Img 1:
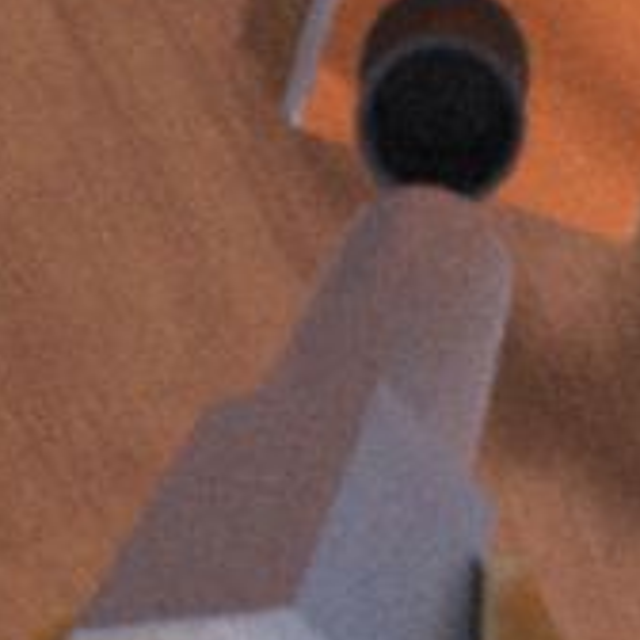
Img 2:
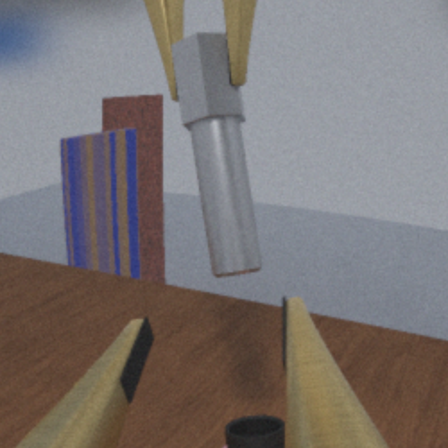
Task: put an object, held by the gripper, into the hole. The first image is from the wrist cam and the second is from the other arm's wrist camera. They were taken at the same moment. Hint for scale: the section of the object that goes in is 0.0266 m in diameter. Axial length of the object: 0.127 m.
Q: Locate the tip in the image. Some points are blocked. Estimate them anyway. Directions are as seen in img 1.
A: (424, 271)

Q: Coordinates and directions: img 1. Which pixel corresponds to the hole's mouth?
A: (440, 125)

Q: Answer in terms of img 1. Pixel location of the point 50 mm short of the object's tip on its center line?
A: (373, 406)

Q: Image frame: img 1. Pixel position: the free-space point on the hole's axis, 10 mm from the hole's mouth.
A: (439, 137)

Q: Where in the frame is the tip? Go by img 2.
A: (238, 274)

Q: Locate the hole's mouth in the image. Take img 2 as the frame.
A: (254, 425)

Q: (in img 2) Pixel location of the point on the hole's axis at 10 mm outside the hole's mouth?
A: (253, 409)

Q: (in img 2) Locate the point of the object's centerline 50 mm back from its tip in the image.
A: (223, 180)

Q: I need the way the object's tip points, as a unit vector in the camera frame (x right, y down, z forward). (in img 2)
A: [0.15, 0.98, 0.14]

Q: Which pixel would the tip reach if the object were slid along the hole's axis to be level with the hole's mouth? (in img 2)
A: (251, 426)

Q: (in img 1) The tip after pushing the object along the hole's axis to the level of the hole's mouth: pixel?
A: (437, 132)

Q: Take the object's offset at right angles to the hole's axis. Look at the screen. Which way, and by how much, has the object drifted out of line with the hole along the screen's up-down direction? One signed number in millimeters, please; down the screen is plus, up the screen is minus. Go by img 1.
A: +1.4 mm

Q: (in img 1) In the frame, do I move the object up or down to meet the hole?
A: up

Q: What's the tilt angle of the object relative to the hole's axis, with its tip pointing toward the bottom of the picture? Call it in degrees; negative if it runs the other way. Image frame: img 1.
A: -1

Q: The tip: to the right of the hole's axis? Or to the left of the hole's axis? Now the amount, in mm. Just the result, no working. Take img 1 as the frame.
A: Left, 0.6 mm

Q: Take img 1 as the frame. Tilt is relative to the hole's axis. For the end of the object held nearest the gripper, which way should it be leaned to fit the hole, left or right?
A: right

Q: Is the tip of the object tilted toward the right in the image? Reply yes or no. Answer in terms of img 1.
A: yes
